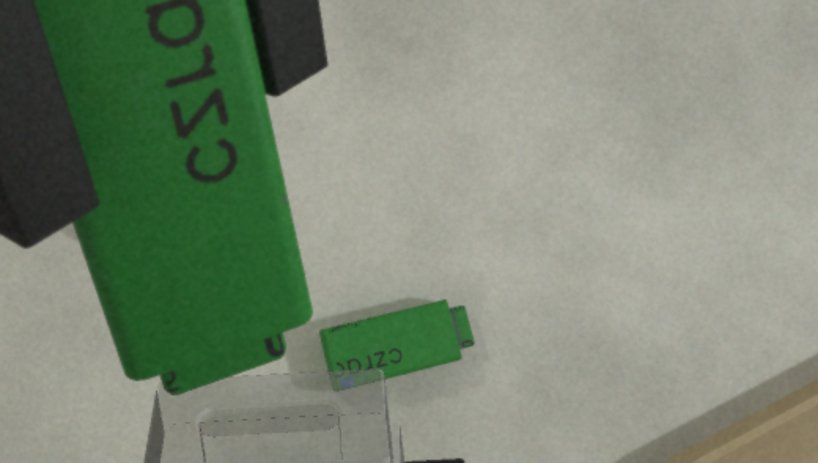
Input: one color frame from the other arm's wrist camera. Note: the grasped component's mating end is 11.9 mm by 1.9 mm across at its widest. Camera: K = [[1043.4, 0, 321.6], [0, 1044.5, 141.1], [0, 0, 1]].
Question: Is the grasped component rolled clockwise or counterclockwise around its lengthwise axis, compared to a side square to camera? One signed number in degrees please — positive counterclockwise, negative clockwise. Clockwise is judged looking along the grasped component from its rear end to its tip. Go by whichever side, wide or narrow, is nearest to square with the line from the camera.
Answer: 3

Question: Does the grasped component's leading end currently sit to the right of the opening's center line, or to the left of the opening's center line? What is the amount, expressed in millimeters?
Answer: 3.4 mm left

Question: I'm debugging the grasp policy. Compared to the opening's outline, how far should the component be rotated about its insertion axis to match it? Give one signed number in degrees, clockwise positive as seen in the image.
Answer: 17°

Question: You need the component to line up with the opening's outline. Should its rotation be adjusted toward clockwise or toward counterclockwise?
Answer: It should be adjusted toward clockwise.

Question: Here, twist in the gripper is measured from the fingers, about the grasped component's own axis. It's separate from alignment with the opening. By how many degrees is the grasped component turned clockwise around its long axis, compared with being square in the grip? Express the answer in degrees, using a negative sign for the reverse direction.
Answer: 28

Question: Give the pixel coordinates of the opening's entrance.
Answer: [268, 417]

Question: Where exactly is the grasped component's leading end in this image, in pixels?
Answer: [226, 371]

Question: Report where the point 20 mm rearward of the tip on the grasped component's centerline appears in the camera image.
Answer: [176, 191]

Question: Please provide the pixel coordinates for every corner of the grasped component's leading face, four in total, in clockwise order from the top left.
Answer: [167, 385], [280, 345], [285, 357], [171, 397]

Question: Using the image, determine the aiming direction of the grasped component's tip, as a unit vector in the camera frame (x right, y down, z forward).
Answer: [0.17, 0.86, 0.49]

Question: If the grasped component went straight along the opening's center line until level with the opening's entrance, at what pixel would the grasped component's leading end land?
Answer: [233, 421]

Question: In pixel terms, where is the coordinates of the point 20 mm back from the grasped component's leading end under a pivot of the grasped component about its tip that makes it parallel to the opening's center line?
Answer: [202, 188]
